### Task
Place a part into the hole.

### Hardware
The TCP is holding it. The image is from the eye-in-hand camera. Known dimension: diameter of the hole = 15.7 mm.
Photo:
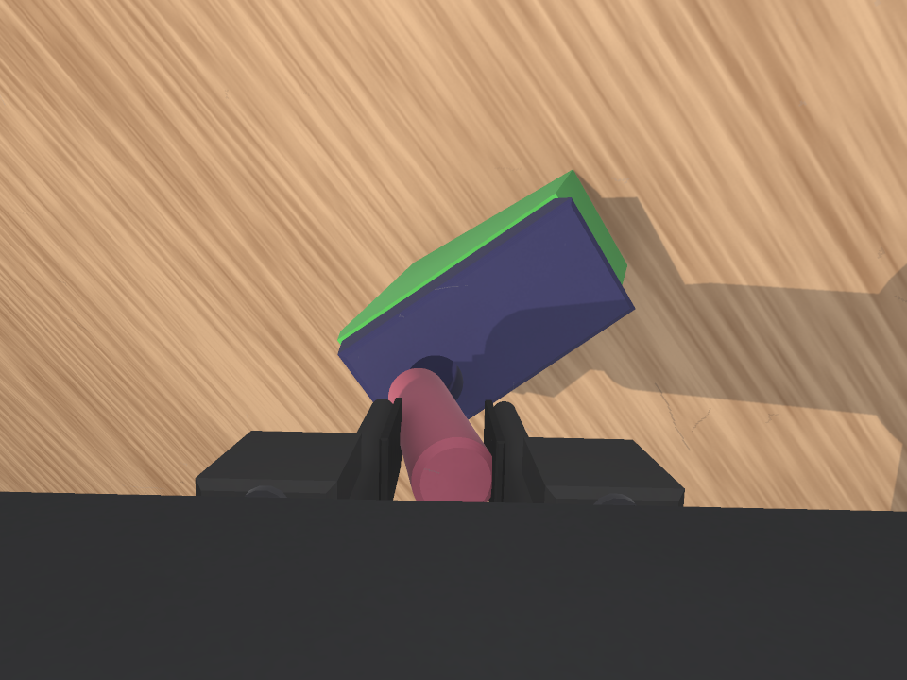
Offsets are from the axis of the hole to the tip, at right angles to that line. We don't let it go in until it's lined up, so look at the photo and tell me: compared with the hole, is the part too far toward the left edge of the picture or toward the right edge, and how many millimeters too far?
Toward the left edge, 5.2 mm

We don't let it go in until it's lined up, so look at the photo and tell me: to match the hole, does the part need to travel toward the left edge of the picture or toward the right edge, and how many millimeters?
Toward the right edge, 5.2 mm

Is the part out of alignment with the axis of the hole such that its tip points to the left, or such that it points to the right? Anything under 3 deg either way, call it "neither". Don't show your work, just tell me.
left

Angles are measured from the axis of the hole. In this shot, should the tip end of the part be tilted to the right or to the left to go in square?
It should be tilted to the right.

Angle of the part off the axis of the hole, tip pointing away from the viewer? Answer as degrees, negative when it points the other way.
1

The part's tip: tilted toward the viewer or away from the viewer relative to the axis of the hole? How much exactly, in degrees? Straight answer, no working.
away, 1 deg

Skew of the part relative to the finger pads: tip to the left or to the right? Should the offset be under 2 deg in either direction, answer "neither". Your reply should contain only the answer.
left

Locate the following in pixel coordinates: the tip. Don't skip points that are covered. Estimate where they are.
[416, 395]

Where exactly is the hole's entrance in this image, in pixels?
[434, 383]

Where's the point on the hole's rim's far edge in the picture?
[440, 409]

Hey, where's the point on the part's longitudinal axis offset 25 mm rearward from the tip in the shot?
[430, 425]

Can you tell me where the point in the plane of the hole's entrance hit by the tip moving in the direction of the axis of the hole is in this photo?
[415, 387]

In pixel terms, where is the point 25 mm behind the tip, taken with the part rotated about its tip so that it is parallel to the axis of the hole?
[422, 430]
